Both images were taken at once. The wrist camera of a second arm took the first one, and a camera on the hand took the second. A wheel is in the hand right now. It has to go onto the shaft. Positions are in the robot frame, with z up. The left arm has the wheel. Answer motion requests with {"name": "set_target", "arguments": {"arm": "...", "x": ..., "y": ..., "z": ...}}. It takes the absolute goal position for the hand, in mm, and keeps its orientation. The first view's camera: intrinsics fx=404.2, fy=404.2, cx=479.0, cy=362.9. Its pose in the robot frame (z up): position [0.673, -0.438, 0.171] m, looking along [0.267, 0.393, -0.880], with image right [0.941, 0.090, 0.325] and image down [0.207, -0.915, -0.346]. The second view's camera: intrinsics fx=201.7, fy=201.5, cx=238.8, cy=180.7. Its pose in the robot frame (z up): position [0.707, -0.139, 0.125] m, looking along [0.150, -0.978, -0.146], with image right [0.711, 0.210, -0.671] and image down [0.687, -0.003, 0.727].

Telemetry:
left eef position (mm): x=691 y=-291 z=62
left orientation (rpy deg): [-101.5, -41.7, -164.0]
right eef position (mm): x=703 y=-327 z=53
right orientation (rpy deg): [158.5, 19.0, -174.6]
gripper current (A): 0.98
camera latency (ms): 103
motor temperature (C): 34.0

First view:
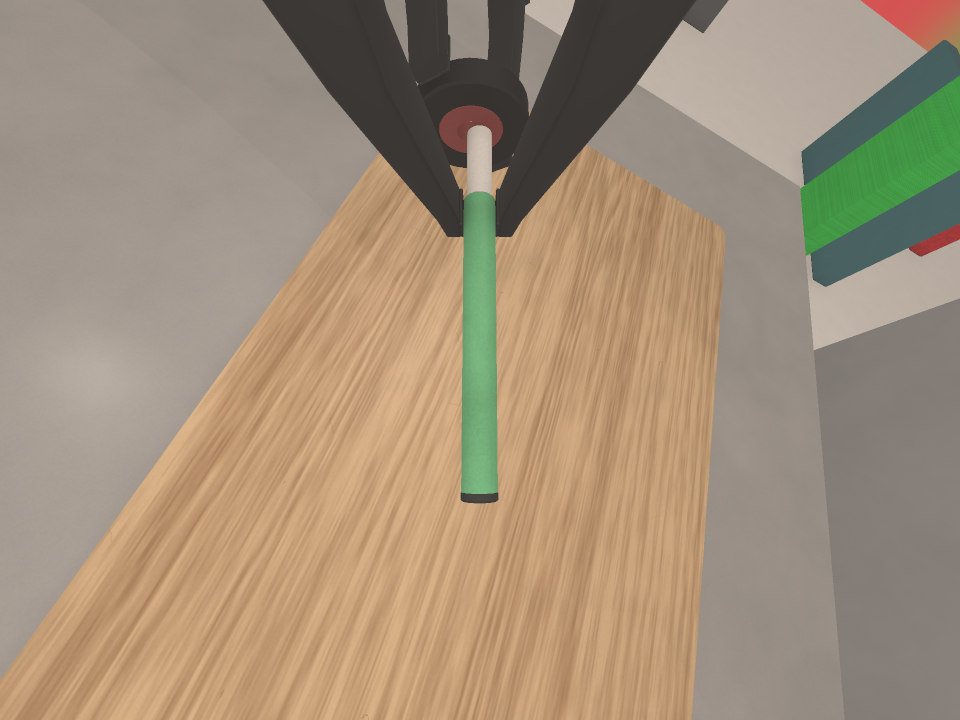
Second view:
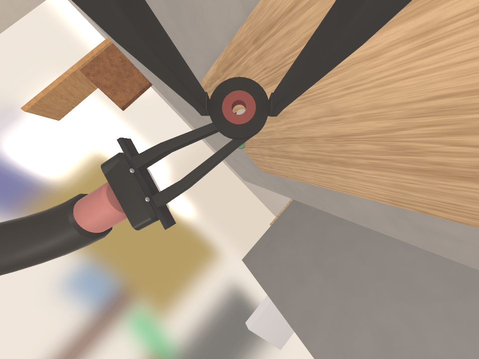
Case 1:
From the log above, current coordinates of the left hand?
x=691 y=-291 z=62

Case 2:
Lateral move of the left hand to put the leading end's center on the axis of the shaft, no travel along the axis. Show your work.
Now at x=691 y=-291 z=62
Move by x=3 y=0 z=0
x: 691 + 3 = 694
y: -291 + 0 = -291
z: 62 + 0 = 62
Final answer: {"name": "set_target", "arguments": {"arm": "left", "x": 694, "y": -291, "z": 62}}
